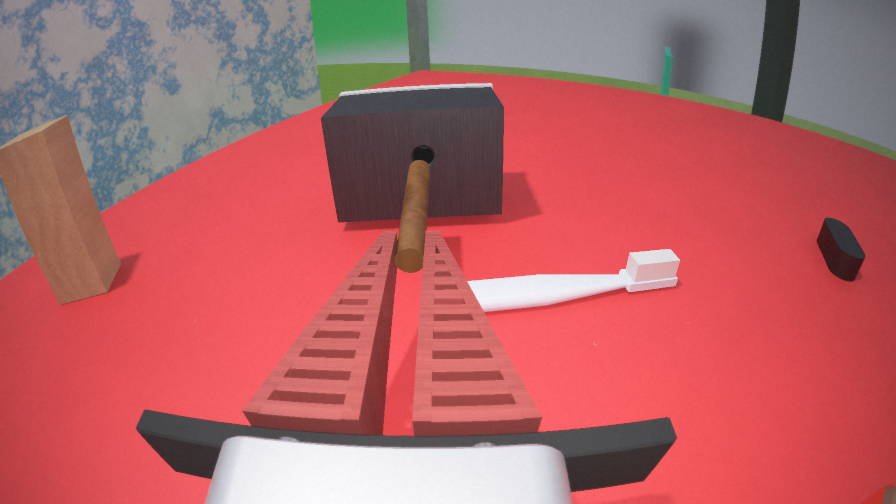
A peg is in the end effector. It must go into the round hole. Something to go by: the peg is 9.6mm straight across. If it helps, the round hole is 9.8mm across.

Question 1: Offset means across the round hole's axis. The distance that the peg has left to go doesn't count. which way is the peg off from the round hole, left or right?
left

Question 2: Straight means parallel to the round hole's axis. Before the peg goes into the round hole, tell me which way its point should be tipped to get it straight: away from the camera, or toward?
Away
